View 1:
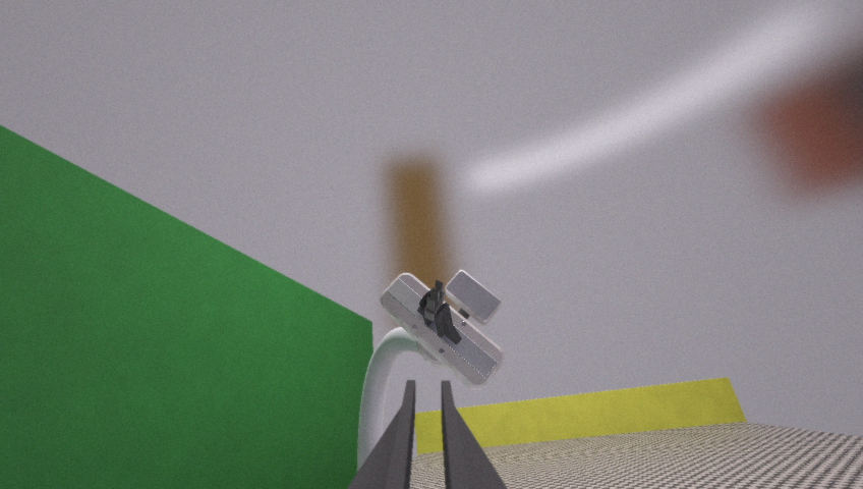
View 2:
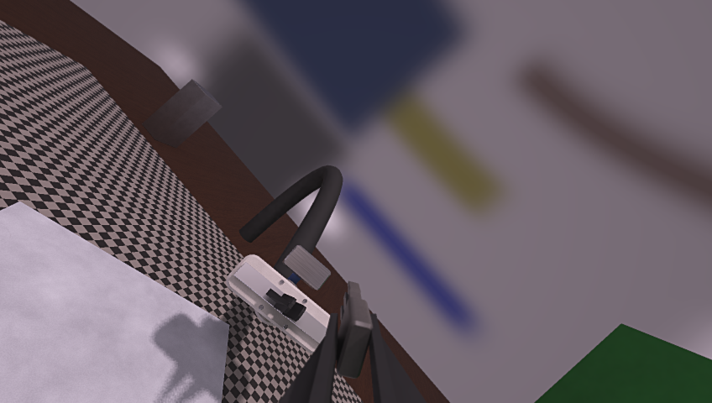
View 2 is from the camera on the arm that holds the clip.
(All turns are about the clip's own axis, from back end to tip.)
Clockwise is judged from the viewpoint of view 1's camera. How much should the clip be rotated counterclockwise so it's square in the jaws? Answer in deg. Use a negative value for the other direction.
-16
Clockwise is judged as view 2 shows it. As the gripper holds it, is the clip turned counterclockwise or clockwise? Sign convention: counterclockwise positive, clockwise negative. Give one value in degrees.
-16
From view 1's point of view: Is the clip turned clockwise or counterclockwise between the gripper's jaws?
Counterclockwise
